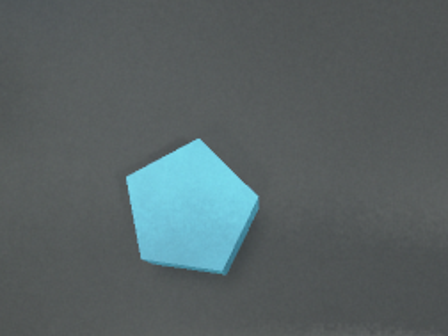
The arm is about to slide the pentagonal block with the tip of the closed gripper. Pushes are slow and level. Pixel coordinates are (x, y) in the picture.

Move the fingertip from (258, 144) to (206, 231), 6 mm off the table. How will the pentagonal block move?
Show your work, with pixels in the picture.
In the picture, it goes mostly down.
The center of mass is at (193, 214).
The push's line passes right of the center of mass.
Pushing down, right of the center of mass, turns it clockwise.
Answer: It slides, and turns clockwise by about 35° (seen from above).
